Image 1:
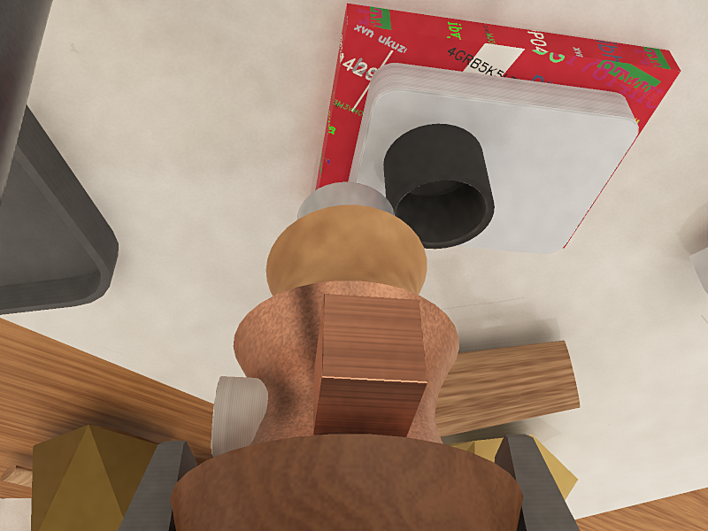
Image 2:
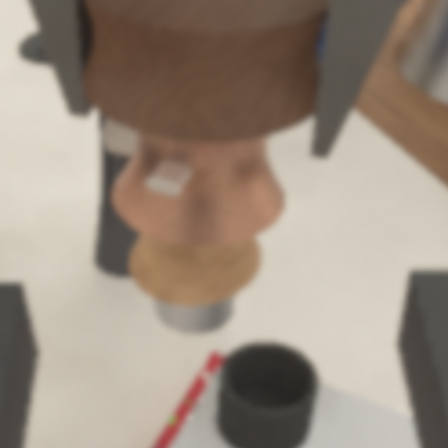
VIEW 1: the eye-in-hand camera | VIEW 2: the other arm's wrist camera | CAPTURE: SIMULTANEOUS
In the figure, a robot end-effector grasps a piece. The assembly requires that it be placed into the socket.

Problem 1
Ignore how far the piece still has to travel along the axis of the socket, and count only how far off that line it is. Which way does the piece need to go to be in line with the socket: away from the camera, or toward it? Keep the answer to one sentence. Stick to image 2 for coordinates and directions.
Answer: It needs to go toward the camera.
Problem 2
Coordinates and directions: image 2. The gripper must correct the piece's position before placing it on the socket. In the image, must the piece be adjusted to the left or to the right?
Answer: To the right
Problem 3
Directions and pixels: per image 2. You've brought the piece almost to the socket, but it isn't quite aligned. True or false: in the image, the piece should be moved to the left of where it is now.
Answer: False
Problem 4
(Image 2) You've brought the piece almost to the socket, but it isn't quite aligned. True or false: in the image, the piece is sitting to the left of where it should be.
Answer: True
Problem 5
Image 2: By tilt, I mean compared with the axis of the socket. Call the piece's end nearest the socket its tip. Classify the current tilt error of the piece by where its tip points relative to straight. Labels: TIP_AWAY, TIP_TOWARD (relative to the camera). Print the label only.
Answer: TIP_TOWARD
